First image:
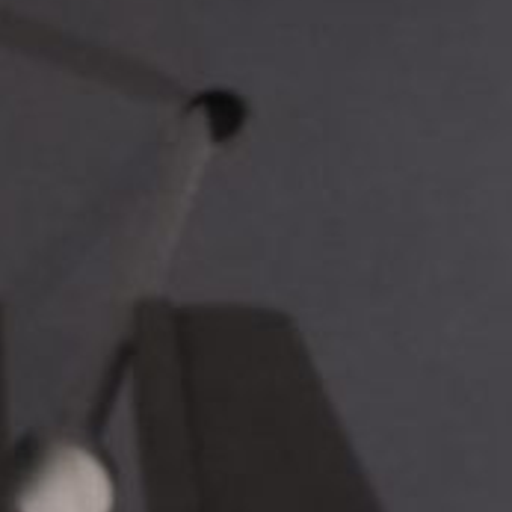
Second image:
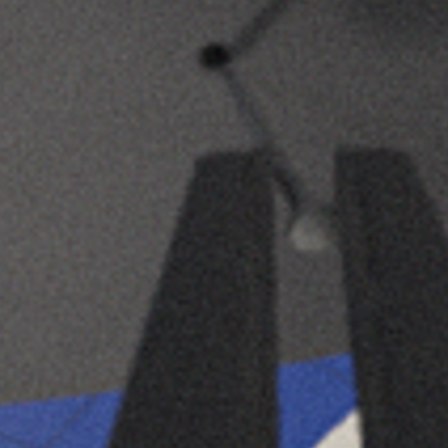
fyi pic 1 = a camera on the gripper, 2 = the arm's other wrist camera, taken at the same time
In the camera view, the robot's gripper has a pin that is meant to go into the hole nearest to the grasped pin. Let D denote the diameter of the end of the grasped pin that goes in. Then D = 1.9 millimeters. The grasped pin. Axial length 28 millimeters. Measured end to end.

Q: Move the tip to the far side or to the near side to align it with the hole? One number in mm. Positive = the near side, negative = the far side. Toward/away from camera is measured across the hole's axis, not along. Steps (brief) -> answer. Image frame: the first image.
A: The first image: tip at [202, 106], hole at [216, 121]
The second image: tip at [222, 68], hole at [215, 58]
Let g be the gap along the axis, d the offset away from the first image's camera, and s the offset to the right in the first image
s ≈ -0.5 mm
In the first image it looks -0.9 mm out along the axis: 0.5 g + 0.86 d = -0.9
In the second image it looks 0.9 mm out along the axis: 0.51 g - 0.83 d + 0.23 s = 0.9
Solving: g = 0.1 mm, d = -1.1 mm
Answer: -1.1
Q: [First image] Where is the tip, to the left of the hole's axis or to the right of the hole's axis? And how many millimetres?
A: left, 0.5 mm
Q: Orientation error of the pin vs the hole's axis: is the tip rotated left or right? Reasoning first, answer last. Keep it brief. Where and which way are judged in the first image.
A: Tip at [202, 106]
20 mm back along its center line: [106, 357]
If it were straight, that would be at [250, 351]
The difference has a component of 143.0 px left
At about 24.98 px/mm, that's 143.0 / 24.98 = 5.7 mm
Its back end leans asin(5.7 / 20) = 17° that way, so its tip points right
Answer: right
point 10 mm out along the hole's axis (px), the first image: [239, 234]
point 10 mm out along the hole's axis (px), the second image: [212, 114]
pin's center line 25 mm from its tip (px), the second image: [304, 208]
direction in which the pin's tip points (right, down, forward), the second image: [-0.29, -0.37, 0.88]
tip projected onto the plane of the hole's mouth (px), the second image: [222, 67]
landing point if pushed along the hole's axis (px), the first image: [202, 104]
